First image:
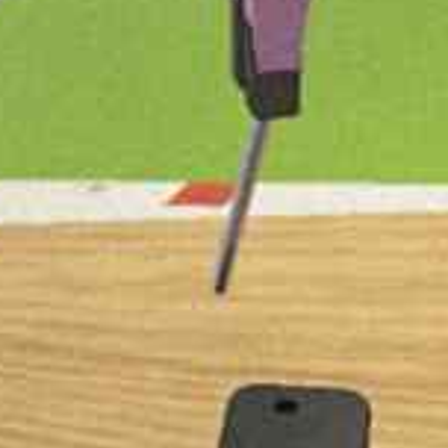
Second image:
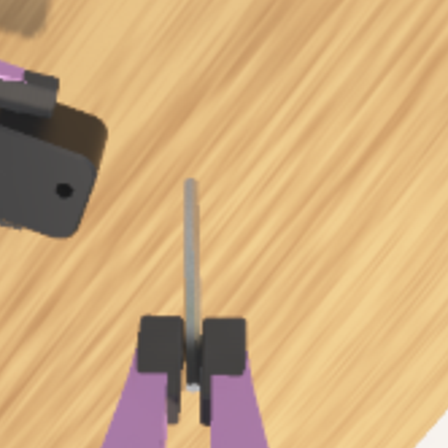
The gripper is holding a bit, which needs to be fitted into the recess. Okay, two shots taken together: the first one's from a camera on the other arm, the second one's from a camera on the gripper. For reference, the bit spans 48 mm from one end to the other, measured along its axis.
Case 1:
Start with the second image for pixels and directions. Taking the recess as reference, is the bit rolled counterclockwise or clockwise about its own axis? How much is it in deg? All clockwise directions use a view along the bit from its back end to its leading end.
Unclear from this view: probably between 5° clockwise and 37° counterclockwise. I'd look again from closer, or from another side.
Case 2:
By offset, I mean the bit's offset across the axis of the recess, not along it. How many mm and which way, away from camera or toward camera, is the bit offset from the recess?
10.6 mm toward the camera.
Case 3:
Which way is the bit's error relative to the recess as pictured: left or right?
Right
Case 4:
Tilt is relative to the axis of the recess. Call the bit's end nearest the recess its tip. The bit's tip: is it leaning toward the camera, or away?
toward
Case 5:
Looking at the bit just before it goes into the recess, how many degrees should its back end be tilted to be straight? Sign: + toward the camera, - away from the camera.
+16°
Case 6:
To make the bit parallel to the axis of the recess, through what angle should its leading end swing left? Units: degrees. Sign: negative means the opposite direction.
-5
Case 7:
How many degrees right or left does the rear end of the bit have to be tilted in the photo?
5° left.
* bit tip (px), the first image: [218, 290]
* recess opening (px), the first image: [285, 405]
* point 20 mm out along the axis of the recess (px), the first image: [283, 304]
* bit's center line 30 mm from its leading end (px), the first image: [259, 134]
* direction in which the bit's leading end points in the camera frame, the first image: [-0.28, 0.87, 0.41]
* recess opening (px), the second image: [64, 191]
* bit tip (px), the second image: [191, 182]
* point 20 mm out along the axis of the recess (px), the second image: [47, 243]
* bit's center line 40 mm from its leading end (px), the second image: [193, 349]
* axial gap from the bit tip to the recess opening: 3.6 mm
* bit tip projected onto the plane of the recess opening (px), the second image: [191, 173]
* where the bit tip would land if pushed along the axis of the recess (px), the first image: [219, 307]
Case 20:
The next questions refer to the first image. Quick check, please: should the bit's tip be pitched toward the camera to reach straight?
No
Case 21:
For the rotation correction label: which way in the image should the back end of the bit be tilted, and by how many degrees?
Left, 16°
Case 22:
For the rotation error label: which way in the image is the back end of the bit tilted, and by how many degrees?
Right, 16°
